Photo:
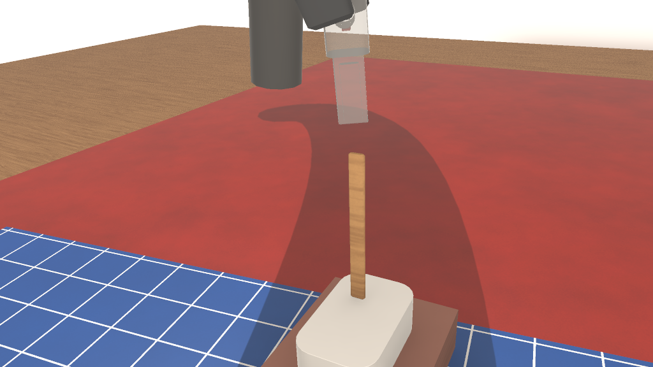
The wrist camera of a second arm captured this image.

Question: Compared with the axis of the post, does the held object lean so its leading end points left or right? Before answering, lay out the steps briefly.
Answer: Leading end at (353, 120)
30 mm back along its center line: (346, 32)
If it were straight, that would be at (352, 31)
The difference has a component of 6.0 px left
At about 3.13 px/mm, that's 6.0 / 3.13 = 1.9 mm
Its back end leans asin(1.9 / 30) = 4° that way, so its leading end points right
Final answer: Right

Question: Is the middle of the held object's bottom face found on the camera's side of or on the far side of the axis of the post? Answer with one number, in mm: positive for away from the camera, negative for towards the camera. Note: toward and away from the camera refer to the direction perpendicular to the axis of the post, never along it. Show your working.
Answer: Leading end at (353, 120), post at (356, 153)
Gap along the axis ≈ 11.0 mm
Pushed straight on, it lands at (353, 150)
Its miss has a component of 3.2 px away from the camera
Scale that way ≈ 1.03 px/mm
Offset = 3.2 / 1.03 = 3.1 mm
Final answer: 3.1

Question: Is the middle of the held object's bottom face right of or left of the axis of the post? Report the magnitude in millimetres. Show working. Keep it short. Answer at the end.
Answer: Leading end at (353, 120), post at (356, 153)
Gap along the axis ≈ 11.0 mm
Pushed straight on, it lands at (353, 150)
Its miss has a component of 2.8 px left
Scale that way ≈ 2.85 px/mm
Offset = 2.8 / 2.85 = 1.0 mm
Final answer: Left, 1.0 mm

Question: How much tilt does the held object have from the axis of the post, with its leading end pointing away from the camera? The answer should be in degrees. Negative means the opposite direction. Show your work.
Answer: Leading end at (353, 120)
30 mm back along its center line: (346, 32)
If it were straight, that would be at (352, 31)
The difference has a component of 0.6 px towards the camera
At about 0.47 px/mm, that's 0.6 / 0.47 = 1.3 mm
Its back end leans asin(1.3 / 30) = 2° that way, so its leading end points away from the camera
Final answer: 2

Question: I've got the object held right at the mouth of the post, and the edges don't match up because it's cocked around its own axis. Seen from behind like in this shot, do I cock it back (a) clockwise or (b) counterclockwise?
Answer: a

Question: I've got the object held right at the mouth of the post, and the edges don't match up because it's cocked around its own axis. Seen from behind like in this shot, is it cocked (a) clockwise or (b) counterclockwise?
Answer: b
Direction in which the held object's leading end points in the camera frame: [0.10, 0.89, 0.45]
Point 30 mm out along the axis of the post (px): (355, 67)
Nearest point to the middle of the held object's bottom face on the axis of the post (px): (356, 123)
